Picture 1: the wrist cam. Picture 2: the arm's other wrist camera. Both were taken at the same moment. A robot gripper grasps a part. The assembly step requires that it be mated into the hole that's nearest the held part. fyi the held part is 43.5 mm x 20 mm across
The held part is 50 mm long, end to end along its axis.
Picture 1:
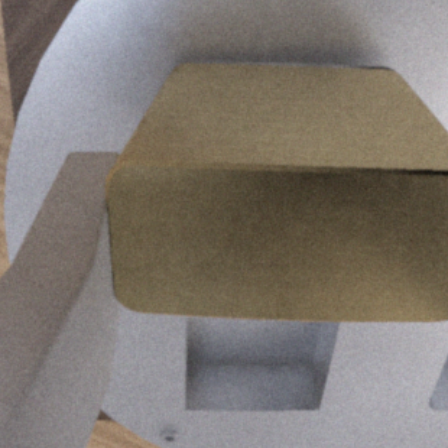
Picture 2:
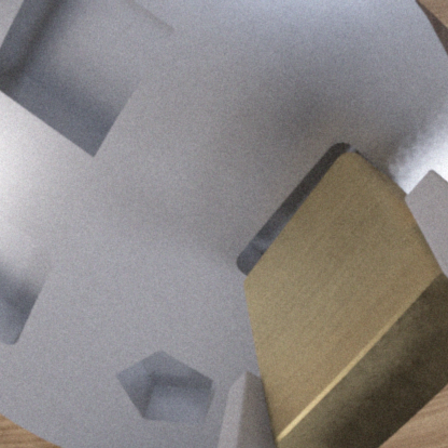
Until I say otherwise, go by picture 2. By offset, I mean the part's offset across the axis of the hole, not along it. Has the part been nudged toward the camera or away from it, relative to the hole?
Away from it
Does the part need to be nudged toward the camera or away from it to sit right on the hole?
Toward it
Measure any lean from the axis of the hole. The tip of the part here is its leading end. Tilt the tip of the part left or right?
Right
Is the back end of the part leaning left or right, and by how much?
Right, 11°
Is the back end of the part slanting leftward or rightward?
It slants rightward.
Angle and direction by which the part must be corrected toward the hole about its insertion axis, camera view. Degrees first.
2° clockwise
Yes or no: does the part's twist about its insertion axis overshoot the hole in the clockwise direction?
No
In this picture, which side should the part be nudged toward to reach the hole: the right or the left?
It should be nudged toward the left.
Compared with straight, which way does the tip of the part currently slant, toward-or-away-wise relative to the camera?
Toward the camera
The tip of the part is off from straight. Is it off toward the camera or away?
toward
